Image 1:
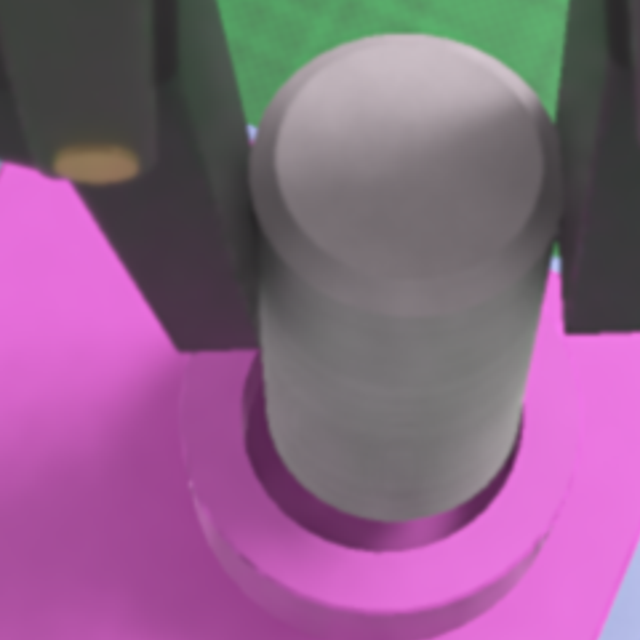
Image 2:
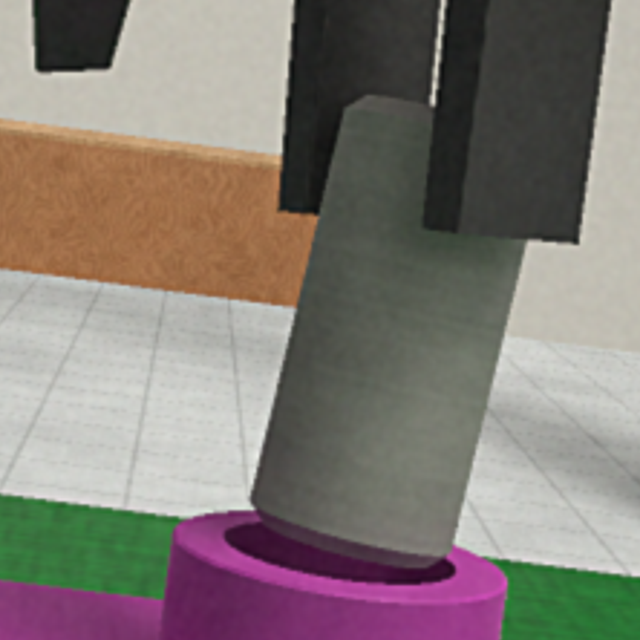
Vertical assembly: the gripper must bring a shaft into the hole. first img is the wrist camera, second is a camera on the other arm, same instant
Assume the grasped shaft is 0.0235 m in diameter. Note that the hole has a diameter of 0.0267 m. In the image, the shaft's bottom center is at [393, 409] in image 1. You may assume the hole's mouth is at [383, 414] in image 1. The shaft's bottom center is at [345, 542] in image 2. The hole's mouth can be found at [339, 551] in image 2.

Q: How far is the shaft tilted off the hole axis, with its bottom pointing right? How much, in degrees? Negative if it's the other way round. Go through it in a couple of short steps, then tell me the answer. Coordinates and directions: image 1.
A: Bottom at [393, 409]
30 mm back along its center line: [402, 273]
If it were straight, that would be at [405, 317]
The difference has a component of 3.4 px left
At about 12.35 px/mm, that's 3.4 / 12.35 = 0.3 mm
Its top leans asin(0.3 / 30) = 1° that way, so its bottom points right
Final answer: 1

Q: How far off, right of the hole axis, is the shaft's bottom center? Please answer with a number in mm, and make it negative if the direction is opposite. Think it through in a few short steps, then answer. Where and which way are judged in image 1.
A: Bottom at [393, 409], hole at [383, 414]
Gap along the axis ≈ 1.4 mm
Pushed straight in, it lands at [393, 413]
Its miss has a component of 9.7 px right
Scale that way ≈ 10.61 px/mm
Offset = 9.7 / 10.61 = 0.9 mm
Final answer: 0.9

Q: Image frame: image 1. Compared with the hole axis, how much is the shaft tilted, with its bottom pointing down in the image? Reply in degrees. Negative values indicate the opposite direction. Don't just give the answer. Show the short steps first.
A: Bottom at [393, 409]
30 mm back along its center line: [402, 273]
If it were straight, that would be at [405, 317]
The difference has a component of 44.0 px up in the image
At about 11.77 px/mm, that's 44.0 / 11.77 = 3.7 mm
Its top leans asin(3.7 / 30) = 7° that way, so its bottom points down in the image
Final answer: 7
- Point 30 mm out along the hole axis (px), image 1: [393, 322]
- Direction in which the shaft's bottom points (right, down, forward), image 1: [-0.11, 0.35, 0.93]
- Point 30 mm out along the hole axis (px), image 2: [374, 291]
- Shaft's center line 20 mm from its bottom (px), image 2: [387, 370]
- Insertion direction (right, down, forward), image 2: [-0.13, 0.99, 0.05]
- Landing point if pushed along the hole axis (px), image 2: [343, 553]

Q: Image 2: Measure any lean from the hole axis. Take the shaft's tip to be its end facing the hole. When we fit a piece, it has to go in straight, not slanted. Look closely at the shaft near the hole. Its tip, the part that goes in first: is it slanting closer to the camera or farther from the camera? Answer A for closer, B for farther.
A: A

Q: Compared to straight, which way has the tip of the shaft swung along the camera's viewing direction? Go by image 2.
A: Toward the camera
